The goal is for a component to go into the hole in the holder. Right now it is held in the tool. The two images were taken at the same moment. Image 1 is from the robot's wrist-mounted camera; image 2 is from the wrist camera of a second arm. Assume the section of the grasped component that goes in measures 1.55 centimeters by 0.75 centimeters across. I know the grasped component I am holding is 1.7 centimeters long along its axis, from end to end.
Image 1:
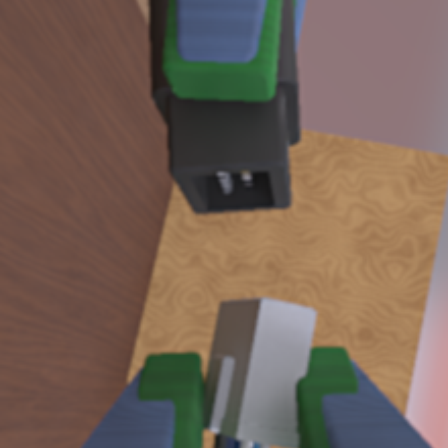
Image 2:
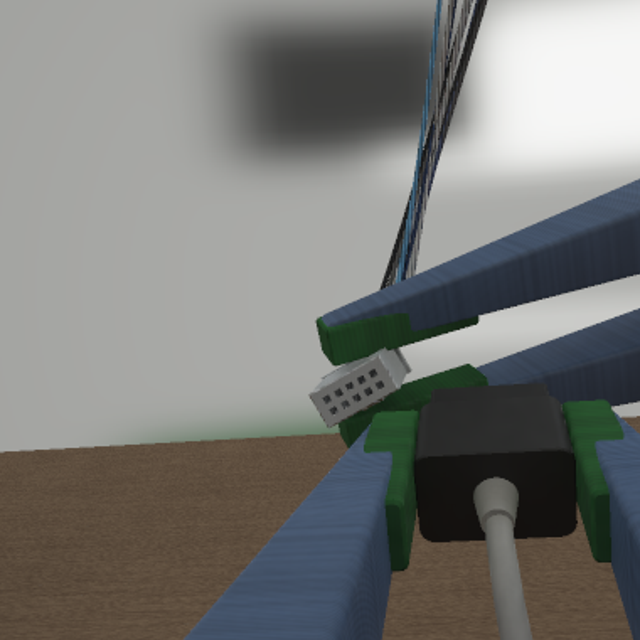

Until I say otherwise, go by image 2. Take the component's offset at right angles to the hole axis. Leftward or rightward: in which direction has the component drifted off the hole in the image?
Leftward
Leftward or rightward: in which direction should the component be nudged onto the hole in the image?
Rightward
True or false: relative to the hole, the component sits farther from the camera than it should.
True
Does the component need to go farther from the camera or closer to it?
Closer to the camera, by 4 mm.
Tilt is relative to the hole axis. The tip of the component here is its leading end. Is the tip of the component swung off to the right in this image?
No.
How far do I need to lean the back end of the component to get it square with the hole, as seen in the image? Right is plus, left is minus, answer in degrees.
-3°
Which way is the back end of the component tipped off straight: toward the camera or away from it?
The back end is tipped away from the camera.
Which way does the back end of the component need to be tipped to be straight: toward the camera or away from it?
The back end needs to be tipped toward the camera.
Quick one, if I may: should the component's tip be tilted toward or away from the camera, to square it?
Away
